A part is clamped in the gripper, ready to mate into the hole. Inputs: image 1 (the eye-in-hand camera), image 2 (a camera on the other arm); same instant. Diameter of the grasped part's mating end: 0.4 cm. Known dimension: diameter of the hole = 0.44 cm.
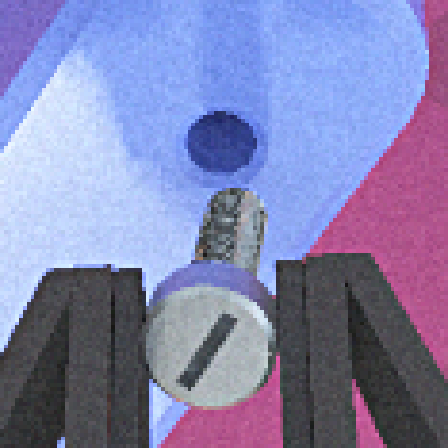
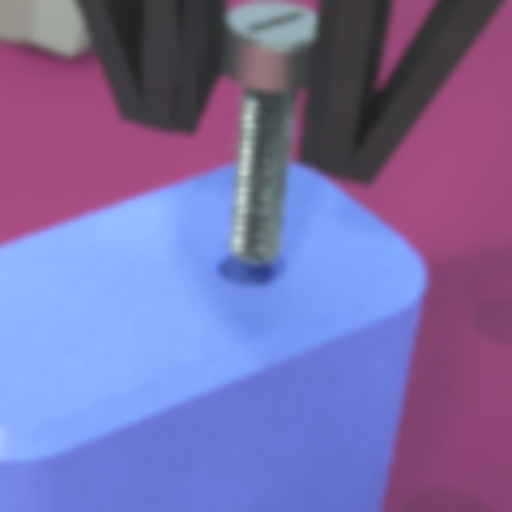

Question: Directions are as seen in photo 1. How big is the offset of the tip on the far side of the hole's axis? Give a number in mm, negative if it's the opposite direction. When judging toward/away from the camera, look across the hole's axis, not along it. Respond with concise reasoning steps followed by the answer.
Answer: Photo 1: tip at (235, 215), hole at (220, 148)
Photo 2: tip at (254, 251), hole at (247, 263)
Let g be the gap along the axis, d the offset away from photo 1's camera, and s the offset to the right in photo 1
s ≈ 1.2 mm
In photo 1 it looks 4.0 mm out along the axis: 0.45 g + 0.89 d - 0.01 s = 4.0
In photo 2 it looks 1.0 mm out along the axis: 0.81 g - 0.56 d - 0.17 s = 1.0
Solving: g = 3.4 mm, d = 2.8 mm
Answer: +2.8

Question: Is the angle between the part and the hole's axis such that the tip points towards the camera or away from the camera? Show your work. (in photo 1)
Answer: Tip at (235, 215)
10 mm back along its center line: (221, 284)
If it were straight, that would be at (231, 297)
The difference has a component of 11.9 px towards the camera
At about 14.9 px/mm, that's 11.9 / 14.9 = 0.8 mm
Its back end leans asin(0.8 / 10) = 5° that way, so its tip points away from the camera
Answer: away

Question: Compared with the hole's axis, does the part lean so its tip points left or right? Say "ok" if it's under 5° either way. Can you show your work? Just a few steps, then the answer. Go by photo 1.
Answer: Tip at (235, 215)
10 mm back along its center line: (221, 284)
If it were straight, that would be at (231, 297)
The difference has a component of 10.6 px left
At about 17.23 px/mm, that's 10.6 / 17.23 = 0.6 mm
Its back end leans asin(0.6 / 10) = 3° that way, so its tip points right
Answer: ok

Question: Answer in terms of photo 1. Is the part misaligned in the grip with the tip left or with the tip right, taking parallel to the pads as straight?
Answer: right

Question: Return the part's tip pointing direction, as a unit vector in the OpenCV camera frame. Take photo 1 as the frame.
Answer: [0.07, -0.45, 0.89]

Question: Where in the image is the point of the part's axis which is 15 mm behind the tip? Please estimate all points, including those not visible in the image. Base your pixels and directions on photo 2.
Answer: (271, 69)

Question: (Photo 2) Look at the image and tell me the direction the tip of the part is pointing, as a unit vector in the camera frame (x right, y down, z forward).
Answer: [-0.05, 0.86, 0.50]

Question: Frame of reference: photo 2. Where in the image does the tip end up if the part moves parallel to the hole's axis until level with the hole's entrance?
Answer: (249, 287)

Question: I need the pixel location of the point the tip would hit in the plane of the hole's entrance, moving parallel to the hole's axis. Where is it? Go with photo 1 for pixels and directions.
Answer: (237, 189)

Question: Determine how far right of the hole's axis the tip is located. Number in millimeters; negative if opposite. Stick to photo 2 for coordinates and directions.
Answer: +0.3
